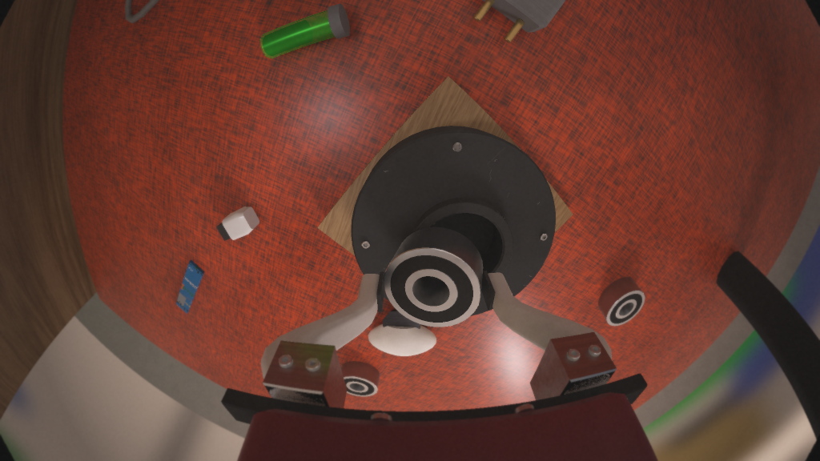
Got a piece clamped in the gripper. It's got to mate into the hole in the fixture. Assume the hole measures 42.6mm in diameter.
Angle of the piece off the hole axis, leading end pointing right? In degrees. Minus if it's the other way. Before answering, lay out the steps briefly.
Leading end at (438, 267)
10 mm back along its center line: (434, 279)
If it were straight, that would be at (440, 279)
The difference has a component of 5.6 px left
At about 2.22 px/mm, that's 5.6 / 2.22 = 2.5 mm
Its tail end leans asin(2.5 / 10) = 14° that way, so its leading end points right
Final answer: 14
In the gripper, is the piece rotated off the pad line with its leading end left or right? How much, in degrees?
right, 15°
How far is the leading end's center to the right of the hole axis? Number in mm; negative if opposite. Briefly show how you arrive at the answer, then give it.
Leading end at (438, 267), hole at (462, 253)
Gap along the axis ≈ 8.2 mm
Pushed straight in, it lands at (437, 258)
Its miss has a component of 25.9 px left
Scale that way ≈ 1.99 px/mm
Offset = 25.9 / 1.99 = 13.0 mm
Final answer: -13.0
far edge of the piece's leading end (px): (447, 301)
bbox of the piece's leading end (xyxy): [396, 227, 482, 301]
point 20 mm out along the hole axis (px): (469, 275)
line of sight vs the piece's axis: 34°
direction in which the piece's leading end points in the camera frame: [0.26, -0.43, 0.87]
